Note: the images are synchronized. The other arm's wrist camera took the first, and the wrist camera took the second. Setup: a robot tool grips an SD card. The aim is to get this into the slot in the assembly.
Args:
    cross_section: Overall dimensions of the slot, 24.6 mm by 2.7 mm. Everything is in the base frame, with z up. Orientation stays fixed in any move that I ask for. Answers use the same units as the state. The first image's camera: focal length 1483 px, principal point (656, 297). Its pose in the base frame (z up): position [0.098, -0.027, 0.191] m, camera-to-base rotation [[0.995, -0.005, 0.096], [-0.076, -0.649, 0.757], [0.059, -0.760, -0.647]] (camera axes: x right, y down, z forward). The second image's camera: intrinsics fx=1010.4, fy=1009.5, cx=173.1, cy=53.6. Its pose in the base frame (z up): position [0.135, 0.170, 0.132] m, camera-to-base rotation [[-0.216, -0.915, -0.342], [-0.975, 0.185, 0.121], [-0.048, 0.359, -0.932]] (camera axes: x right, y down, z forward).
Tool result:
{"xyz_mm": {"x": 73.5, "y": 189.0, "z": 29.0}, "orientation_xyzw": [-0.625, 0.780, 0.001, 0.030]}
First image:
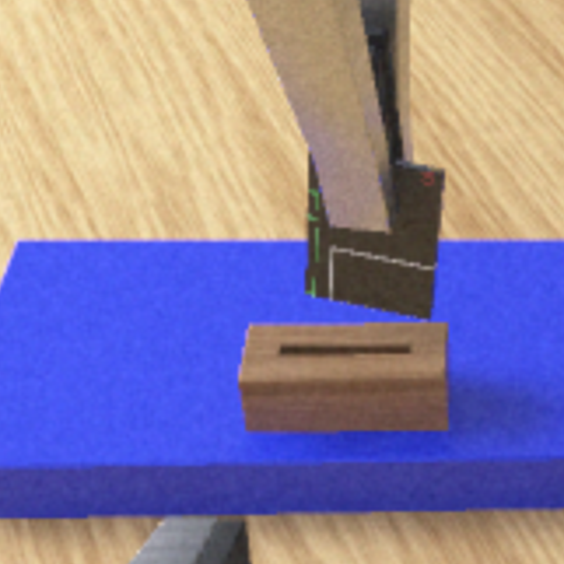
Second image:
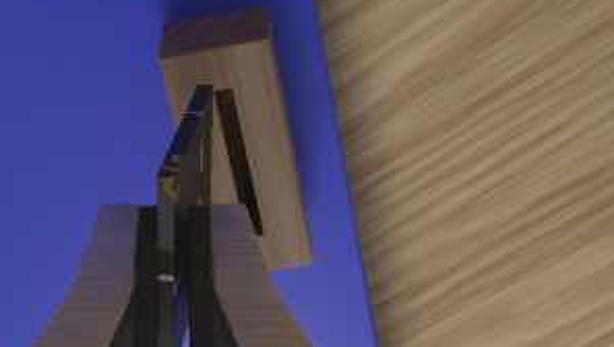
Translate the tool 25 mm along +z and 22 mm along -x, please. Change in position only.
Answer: {"x": -22.0, "y": 0.0, "z": 25.0}

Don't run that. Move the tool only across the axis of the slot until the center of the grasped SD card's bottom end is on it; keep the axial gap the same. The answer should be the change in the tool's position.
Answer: {"x": -4.5, "y": -4.2, "z": 0.0}
